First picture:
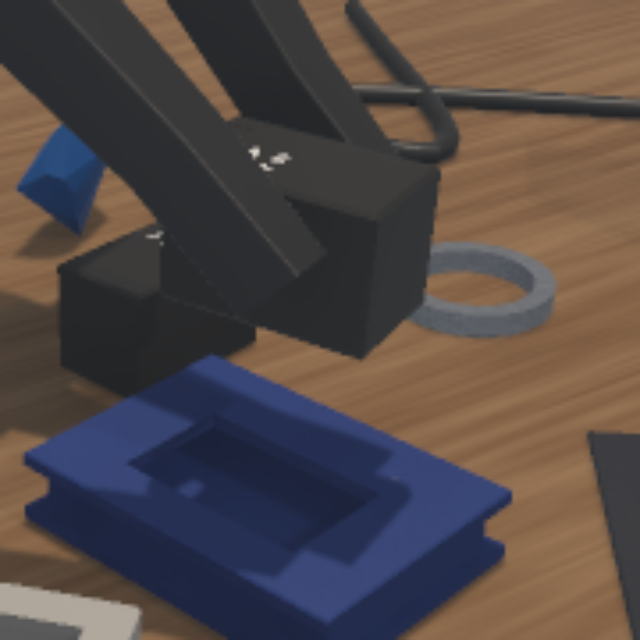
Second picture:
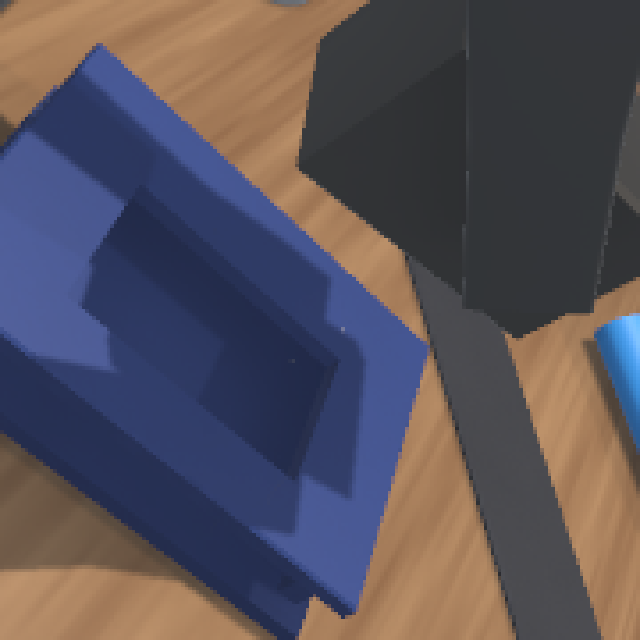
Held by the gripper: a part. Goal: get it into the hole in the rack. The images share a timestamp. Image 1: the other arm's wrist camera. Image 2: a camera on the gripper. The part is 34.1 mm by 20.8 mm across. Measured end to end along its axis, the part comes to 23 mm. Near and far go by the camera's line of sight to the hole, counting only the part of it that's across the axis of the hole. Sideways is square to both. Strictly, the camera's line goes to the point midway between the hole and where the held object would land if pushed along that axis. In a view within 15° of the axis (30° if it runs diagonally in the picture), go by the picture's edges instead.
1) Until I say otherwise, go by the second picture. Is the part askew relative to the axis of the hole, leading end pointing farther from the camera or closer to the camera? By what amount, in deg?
1 degree closer
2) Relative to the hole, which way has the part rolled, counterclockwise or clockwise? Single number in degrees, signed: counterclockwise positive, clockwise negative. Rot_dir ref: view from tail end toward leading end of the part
12
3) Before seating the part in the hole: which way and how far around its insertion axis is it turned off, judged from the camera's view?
counterclockwise 12°
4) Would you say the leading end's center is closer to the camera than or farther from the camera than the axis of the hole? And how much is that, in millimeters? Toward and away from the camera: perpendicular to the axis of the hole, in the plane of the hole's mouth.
5.8 mm farther
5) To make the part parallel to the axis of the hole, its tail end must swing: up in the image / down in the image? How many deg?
2 degrees up
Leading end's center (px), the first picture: (290, 302)
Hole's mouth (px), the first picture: (250, 478)
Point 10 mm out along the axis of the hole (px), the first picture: (252, 425)
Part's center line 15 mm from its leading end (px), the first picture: (298, 212)
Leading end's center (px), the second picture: (415, 194)
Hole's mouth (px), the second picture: (216, 330)
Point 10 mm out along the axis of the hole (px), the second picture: (269, 294)
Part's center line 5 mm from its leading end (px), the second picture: (448, 172)
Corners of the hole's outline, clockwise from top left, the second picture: (140, 183), (339, 359), (295, 482), (65, 294)
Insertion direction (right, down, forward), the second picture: [-0.71, 0.46, 0.53]
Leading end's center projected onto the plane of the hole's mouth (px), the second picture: (242, 312)
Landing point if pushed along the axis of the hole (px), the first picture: (282, 470)
